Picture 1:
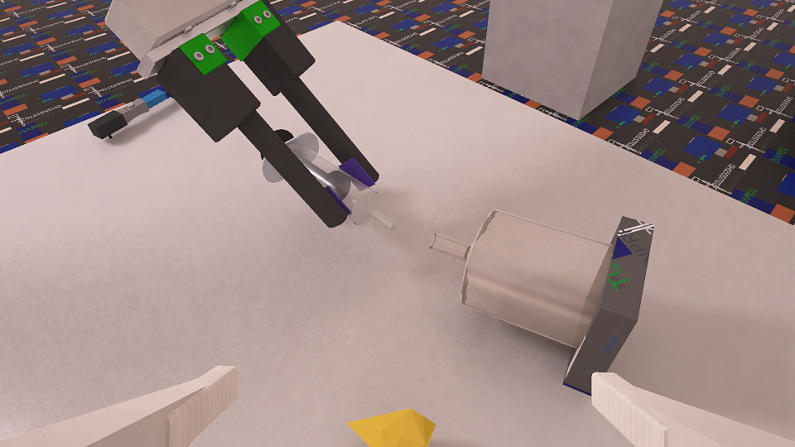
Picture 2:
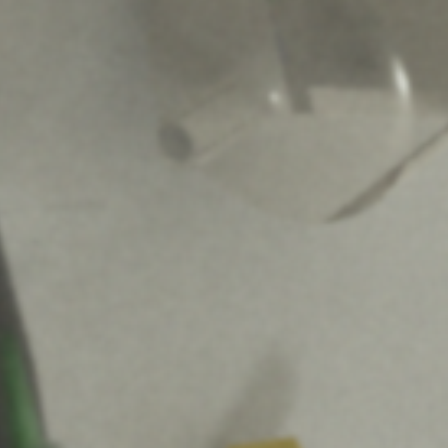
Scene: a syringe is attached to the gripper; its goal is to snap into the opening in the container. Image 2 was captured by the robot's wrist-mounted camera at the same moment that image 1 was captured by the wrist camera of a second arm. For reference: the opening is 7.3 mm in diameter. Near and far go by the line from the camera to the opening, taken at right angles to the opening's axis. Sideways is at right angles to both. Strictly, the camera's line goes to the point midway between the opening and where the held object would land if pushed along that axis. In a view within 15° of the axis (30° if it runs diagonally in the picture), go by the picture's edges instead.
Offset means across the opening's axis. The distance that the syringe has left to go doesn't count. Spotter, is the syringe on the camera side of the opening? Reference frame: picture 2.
Yes

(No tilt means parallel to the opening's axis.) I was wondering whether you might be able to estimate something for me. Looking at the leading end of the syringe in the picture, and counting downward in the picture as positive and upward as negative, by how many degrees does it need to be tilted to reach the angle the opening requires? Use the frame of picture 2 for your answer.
-16.0°
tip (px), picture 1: (393,227)
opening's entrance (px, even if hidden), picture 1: (432,240)
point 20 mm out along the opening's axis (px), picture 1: (401,230)
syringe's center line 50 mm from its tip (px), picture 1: (337,188)
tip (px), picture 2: (103,214)
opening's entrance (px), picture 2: (175,143)
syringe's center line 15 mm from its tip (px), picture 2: (34,225)
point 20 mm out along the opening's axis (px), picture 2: (100,190)
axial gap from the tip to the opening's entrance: 24 mm
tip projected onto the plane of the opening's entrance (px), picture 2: (192,157)
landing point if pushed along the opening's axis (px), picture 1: (431,240)

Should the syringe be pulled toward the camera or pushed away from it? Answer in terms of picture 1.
pushed
